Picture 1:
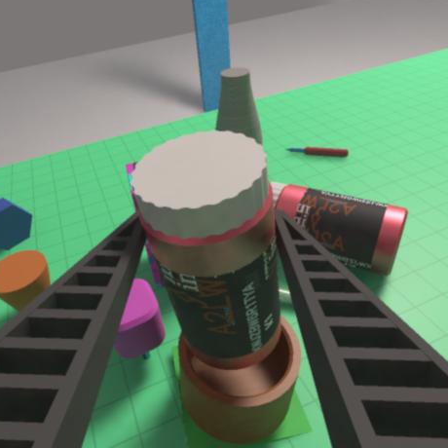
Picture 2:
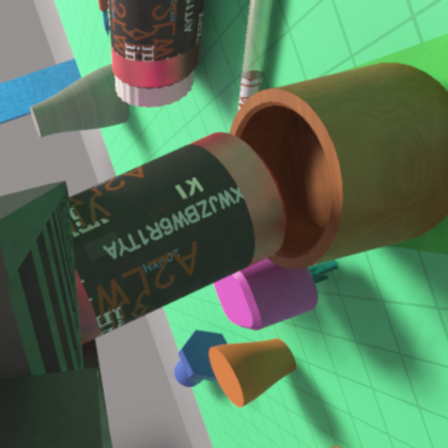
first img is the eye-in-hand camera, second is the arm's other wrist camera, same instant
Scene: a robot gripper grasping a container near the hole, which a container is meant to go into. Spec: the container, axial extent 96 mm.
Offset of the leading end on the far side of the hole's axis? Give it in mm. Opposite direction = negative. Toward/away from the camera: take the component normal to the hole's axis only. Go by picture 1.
5.1

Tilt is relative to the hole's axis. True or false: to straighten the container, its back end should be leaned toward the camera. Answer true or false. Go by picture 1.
false

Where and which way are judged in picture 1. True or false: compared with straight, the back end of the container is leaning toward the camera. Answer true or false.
true

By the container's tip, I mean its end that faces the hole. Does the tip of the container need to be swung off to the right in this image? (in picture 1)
No.

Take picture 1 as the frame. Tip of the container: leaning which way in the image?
Right

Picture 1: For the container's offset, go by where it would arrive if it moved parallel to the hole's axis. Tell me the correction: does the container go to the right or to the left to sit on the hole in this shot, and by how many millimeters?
To the right, 4.2 millimeters

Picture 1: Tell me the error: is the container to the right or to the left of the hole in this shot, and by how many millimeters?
To the left, 4.2 millimeters
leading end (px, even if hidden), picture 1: (231, 325)
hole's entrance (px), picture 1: (238, 345)
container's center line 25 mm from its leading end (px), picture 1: (225, 294)
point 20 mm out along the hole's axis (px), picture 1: (241, 319)
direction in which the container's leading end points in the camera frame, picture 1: [0.18, 0.75, 0.64]
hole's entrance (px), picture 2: (272, 182)
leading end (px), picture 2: (240, 194)
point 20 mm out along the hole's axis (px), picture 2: (217, 196)
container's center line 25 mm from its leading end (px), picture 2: (178, 223)
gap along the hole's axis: 8.2 mm
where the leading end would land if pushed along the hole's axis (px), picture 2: (262, 189)
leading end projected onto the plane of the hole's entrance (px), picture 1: (231, 335)
